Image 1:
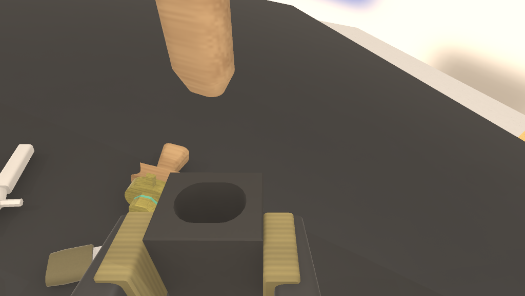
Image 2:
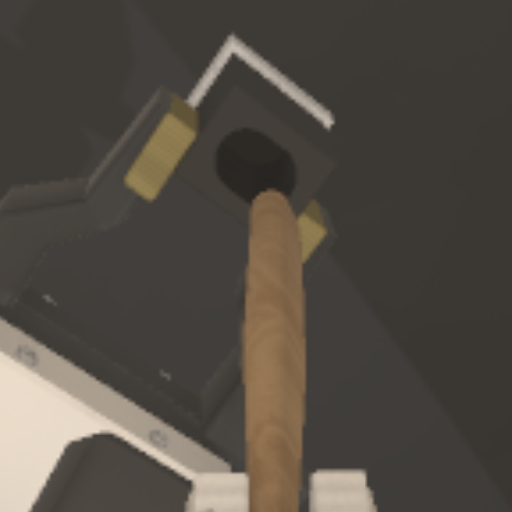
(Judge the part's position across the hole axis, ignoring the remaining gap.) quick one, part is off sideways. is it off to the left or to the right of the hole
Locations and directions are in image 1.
to the right

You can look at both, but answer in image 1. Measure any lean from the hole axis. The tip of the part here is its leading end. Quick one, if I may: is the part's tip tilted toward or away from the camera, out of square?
Away

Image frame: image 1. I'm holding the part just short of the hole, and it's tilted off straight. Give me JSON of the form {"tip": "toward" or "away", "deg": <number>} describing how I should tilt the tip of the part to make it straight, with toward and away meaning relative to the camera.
{"tip": "toward", "deg": 5}

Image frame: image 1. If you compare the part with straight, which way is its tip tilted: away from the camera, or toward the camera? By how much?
Away from the camera, 5 degrees

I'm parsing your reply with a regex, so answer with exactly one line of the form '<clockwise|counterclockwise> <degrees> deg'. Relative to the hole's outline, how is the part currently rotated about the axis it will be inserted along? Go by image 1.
clockwise 27 deg
